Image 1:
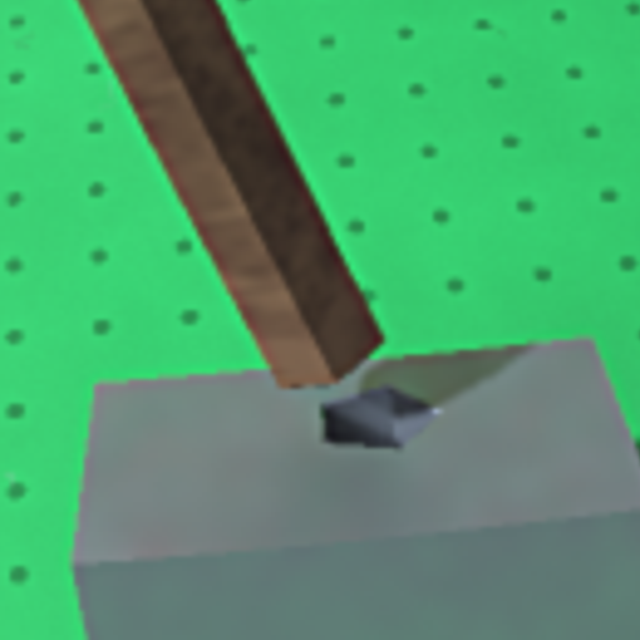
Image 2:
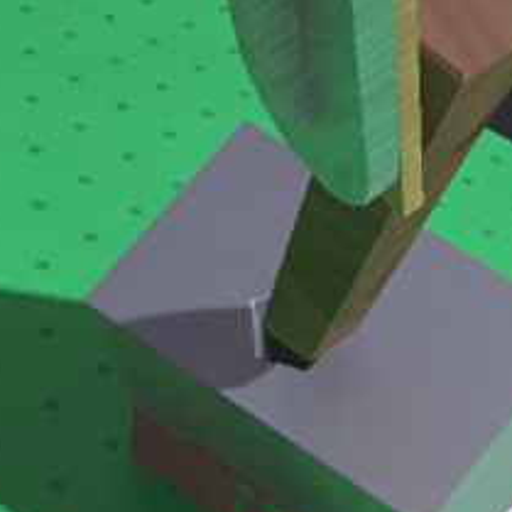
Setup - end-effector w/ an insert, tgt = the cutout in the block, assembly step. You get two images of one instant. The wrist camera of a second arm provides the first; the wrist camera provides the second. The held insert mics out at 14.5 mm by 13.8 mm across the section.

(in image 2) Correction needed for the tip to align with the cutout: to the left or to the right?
left

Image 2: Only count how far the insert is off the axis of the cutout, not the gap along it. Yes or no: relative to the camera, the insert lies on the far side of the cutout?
No

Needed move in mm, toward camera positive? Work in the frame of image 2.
-3.6 mm

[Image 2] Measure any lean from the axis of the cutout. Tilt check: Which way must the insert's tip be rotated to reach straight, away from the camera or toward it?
The tip must be rotated 18° toward the camera.

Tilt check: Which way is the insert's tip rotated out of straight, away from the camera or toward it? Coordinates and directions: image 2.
The tip is rotated 18° away from the camera.

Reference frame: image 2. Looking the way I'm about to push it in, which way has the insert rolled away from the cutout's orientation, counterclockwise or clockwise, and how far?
Clockwise, 15°.

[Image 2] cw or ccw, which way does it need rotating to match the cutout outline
ccw

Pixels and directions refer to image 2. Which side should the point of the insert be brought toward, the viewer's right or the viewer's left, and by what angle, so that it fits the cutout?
The viewer's right, 10°

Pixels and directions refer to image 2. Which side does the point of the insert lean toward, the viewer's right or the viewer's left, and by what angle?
The viewer's left, 10°

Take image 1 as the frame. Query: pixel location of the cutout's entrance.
(375, 417)

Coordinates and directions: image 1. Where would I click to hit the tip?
(332, 359)

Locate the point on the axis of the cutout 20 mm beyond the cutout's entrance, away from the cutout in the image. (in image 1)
(363, 277)

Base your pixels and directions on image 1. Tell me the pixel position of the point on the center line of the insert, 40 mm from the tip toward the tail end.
(189, 79)

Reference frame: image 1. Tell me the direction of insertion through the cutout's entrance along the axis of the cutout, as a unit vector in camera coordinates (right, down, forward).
[0.05, 0.93, 0.37]

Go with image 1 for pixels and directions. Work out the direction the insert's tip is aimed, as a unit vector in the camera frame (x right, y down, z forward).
[0.40, 0.86, 0.32]

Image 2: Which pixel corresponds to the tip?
(308, 313)

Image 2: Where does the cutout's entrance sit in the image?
(292, 327)

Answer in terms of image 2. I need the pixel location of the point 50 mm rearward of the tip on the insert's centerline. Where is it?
(362, 197)

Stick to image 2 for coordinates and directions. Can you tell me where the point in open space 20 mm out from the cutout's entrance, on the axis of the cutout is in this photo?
(273, 257)

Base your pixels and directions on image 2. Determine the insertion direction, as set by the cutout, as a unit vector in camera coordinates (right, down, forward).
[0.06, 0.34, 0.94]

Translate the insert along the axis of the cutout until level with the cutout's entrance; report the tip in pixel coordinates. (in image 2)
(315, 342)

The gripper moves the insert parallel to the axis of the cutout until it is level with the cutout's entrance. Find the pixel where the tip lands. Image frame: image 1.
(338, 421)
